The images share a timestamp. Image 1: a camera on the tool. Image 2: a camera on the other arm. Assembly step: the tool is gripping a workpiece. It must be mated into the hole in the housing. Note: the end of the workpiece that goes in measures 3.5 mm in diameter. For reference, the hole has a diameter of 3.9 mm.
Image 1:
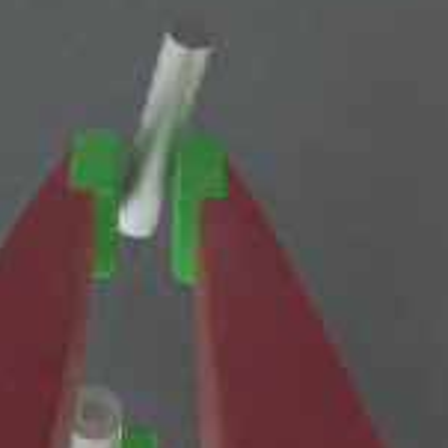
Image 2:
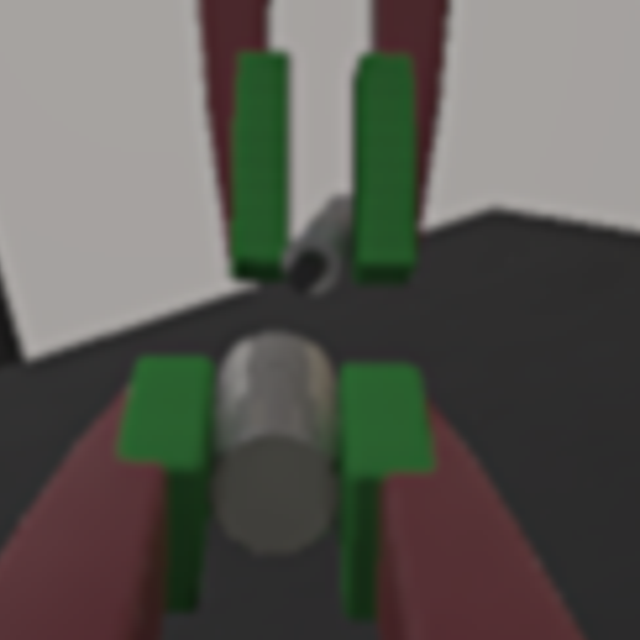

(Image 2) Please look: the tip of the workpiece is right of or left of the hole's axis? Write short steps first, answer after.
Tip at (302, 276), hole at (277, 389)
Gap along the axis ≈ 38.2 mm
Pushed straight in, it lands at (303, 395)
Its miss has a component of 26.8 px right
Scale that way ≈ 11.85 px/mm
Offset = 26.8 / 11.85 = 2.3 mm
=> Right
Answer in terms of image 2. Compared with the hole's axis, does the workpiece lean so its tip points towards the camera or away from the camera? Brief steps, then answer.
Tip at (302, 276)
30 mm back along its center line: (337, 231)
If it were straight, that would be at (301, 207)
The difference has a component of 21.8 px away from the camera
At about 8.37 px/mm, that's 21.8 / 8.37 = 2.6 mm
Its rear end leans asin(2.6 / 30) = 5° that way, so its tip points towards the camera
=> Towards
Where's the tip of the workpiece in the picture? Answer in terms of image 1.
(123, 256)
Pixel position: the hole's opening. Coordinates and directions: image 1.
(93, 412)
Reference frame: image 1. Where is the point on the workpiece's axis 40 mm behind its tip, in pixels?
(190, 35)
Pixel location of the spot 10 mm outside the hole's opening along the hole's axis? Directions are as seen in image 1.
(96, 375)
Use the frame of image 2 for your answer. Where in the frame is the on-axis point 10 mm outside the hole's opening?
(278, 353)
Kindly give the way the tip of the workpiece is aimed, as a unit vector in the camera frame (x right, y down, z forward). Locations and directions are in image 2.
[-0.21, 0.04, -0.98]
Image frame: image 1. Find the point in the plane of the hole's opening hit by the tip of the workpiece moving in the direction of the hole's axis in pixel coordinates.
(107, 410)
